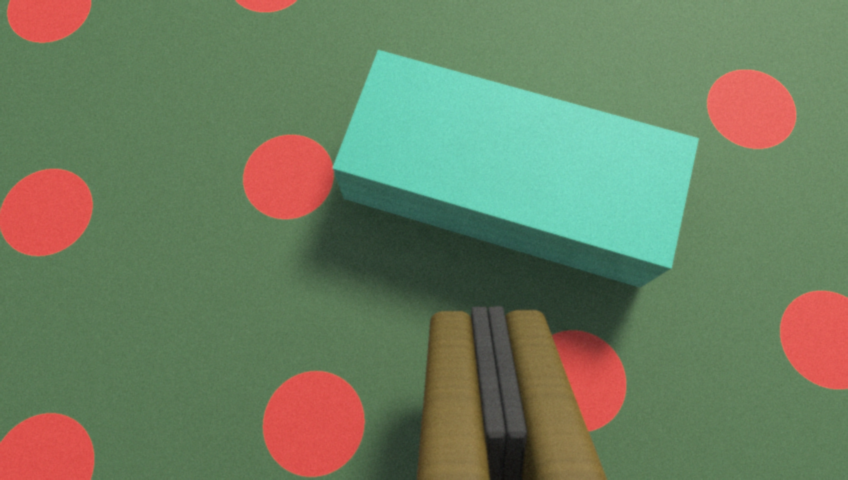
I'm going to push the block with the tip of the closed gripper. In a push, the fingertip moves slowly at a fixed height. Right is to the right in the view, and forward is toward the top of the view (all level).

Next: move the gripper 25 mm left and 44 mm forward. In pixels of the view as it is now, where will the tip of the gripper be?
(343, 106)

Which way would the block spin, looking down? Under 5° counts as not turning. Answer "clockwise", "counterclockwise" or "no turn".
clockwise

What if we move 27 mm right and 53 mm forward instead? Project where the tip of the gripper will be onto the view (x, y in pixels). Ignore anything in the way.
(615, 65)
